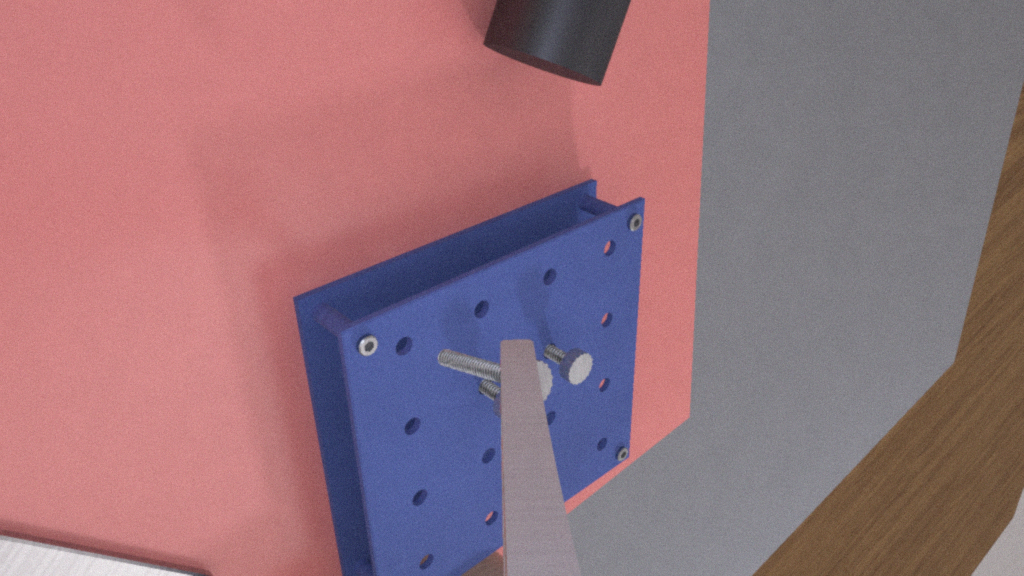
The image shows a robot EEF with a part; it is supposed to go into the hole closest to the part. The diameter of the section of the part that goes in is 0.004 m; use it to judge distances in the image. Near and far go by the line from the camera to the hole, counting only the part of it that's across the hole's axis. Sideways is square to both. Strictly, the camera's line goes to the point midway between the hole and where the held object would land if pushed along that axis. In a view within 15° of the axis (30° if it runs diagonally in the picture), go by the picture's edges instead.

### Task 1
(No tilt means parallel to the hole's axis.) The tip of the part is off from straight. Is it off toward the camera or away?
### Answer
away
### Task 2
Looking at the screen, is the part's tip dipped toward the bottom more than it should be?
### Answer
Yes
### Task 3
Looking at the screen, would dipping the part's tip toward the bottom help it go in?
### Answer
No
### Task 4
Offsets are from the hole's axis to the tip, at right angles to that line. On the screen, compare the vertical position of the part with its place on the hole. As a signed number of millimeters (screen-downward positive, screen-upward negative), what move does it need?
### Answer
+3.1 mm
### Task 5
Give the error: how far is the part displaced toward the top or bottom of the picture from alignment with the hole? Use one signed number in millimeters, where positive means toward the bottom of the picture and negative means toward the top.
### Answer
-3.1 mm
